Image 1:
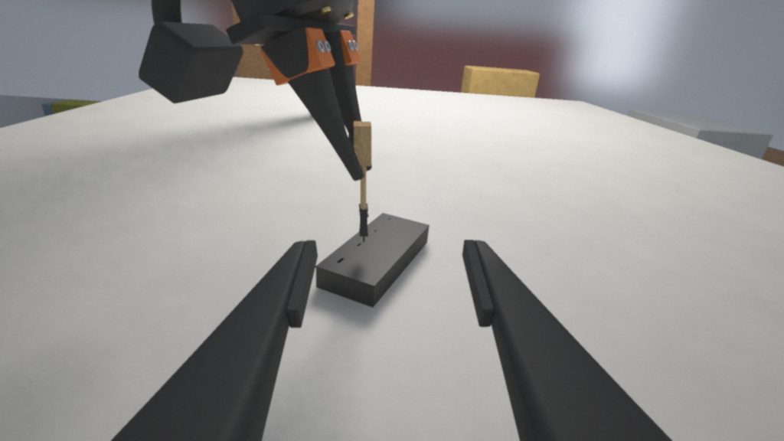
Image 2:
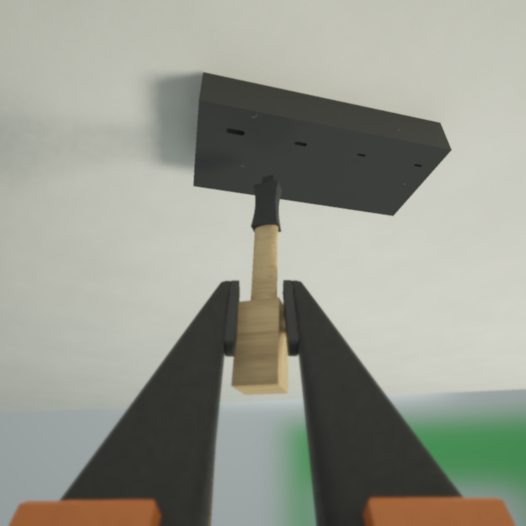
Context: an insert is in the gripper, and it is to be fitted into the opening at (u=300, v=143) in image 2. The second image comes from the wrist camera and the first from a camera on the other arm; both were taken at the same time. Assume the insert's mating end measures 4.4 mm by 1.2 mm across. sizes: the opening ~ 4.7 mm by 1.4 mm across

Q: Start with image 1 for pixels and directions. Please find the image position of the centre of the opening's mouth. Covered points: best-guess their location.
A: [359, 244]
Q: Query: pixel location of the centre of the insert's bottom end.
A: [363, 240]
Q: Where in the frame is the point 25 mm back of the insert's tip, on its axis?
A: [363, 204]
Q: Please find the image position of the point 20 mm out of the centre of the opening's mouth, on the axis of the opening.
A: [360, 217]
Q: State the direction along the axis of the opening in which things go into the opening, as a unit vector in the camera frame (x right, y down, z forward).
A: [-0.07, 0.90, 0.43]
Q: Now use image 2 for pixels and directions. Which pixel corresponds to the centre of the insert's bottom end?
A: [268, 177]
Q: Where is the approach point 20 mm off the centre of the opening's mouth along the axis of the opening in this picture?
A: [304, 185]
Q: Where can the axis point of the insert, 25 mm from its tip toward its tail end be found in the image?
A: [266, 232]
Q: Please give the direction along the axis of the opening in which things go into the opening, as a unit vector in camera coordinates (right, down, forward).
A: [0.00, -0.86, 0.51]
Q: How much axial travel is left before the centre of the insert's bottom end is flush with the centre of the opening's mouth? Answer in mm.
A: 10.1 mm
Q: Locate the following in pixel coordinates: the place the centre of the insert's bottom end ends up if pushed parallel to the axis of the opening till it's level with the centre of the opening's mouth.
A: [267, 157]
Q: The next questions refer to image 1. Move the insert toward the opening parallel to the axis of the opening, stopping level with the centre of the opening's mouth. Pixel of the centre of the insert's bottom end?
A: [363, 254]
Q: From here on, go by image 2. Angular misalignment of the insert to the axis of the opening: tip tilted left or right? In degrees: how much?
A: 2° right
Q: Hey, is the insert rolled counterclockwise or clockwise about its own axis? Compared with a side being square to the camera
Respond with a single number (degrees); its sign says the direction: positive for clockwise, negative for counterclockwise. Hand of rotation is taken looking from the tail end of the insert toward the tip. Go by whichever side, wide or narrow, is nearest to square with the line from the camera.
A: -18
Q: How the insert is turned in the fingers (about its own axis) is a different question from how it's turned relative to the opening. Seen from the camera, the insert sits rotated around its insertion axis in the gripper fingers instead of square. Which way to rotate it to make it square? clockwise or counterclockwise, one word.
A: clockwise
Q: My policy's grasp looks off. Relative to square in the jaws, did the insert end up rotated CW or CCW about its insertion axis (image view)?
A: CCW
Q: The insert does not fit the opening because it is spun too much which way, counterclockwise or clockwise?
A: counterclockwise
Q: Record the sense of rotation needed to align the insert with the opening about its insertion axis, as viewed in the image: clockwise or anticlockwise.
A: clockwise
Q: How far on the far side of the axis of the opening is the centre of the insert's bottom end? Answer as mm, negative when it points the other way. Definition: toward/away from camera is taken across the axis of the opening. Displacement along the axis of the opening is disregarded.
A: 4.9
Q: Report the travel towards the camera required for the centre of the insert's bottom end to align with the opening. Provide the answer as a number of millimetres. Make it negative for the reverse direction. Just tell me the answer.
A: 4.9
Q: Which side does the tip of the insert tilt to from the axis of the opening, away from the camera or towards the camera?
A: Away
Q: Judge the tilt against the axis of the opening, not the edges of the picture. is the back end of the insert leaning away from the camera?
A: no
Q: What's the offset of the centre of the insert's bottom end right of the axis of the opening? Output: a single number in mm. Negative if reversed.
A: -12.2
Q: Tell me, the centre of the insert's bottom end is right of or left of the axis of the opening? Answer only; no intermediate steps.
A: Left
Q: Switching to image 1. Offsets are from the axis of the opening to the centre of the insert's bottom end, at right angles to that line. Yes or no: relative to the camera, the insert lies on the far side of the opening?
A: No
